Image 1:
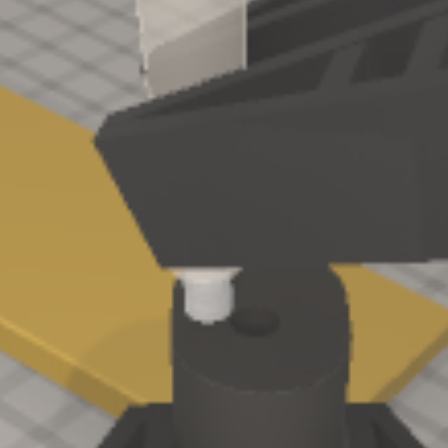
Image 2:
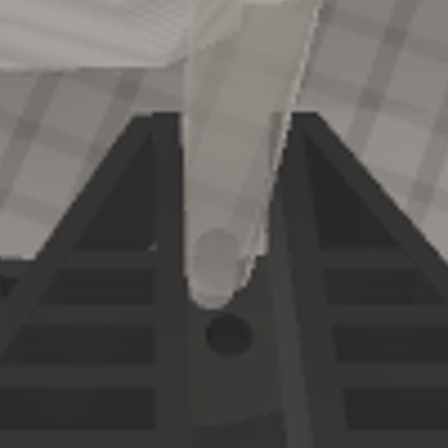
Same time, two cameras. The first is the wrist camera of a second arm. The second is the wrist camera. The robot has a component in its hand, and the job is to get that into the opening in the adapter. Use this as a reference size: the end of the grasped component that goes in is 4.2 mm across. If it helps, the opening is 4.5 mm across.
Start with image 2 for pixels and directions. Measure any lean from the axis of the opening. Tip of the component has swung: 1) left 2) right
1
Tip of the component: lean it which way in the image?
Right
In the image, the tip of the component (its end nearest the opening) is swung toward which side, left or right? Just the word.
left
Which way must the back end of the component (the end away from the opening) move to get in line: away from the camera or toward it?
Toward it
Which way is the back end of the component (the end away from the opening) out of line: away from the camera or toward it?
Away from the camera
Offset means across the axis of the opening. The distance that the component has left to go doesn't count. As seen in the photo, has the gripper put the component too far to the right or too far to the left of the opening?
It has put it too far to the left.
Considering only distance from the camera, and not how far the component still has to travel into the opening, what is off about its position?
It is too far from the camera
